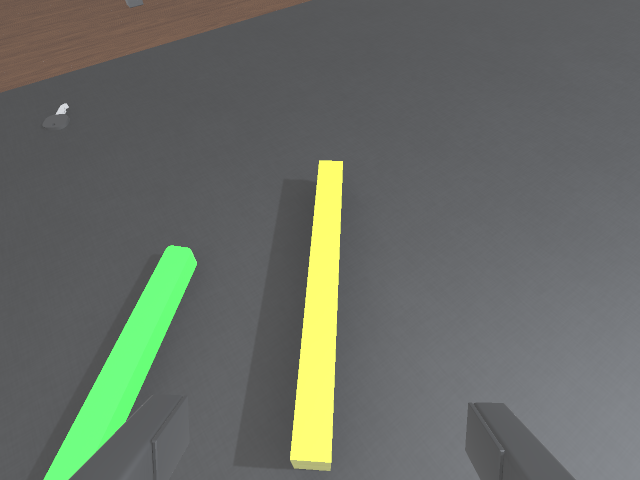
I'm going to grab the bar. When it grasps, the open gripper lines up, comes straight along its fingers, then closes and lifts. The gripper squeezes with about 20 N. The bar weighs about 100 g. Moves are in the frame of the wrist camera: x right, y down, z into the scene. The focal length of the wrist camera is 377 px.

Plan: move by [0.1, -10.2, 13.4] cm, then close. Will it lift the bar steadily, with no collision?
No

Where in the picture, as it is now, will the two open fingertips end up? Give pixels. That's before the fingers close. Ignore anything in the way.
[268, 140] and [379, 141]

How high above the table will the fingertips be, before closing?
8.3 cm

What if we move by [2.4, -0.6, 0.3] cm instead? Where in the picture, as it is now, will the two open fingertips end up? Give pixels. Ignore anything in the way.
[291, 389] and [560, 395]

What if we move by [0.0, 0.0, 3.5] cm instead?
[225, 369] and [425, 373]

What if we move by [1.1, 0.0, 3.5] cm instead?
[257, 368] and [456, 373]

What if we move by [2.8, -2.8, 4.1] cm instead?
[309, 283] and [500, 286]

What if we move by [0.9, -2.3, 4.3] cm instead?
[255, 296] and [443, 300]

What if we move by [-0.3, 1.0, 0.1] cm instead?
[180, 458] and [453, 466]

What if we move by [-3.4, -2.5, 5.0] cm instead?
[142, 289] and [320, 292]

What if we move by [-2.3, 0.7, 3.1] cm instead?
[149, 394] and [355, 399]
